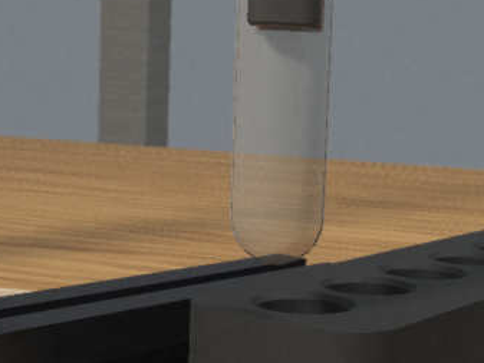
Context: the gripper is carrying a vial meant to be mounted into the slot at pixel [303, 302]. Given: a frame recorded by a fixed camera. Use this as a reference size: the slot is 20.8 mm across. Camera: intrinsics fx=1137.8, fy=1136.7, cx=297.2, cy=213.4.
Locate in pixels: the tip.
(275, 263)
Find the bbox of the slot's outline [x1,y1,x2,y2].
[256, 292, 350, 312]
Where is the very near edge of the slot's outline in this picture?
(303, 312)
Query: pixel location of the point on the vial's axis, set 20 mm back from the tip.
(279, 166)
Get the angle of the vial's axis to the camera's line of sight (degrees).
80.4
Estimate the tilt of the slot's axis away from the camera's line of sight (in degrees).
78.1
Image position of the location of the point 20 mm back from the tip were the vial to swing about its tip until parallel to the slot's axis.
(279, 167)
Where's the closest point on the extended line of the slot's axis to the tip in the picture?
(305, 254)
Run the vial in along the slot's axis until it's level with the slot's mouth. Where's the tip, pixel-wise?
(273, 313)
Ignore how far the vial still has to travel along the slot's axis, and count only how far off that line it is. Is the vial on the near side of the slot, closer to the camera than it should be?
Yes
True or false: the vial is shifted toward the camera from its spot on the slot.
True
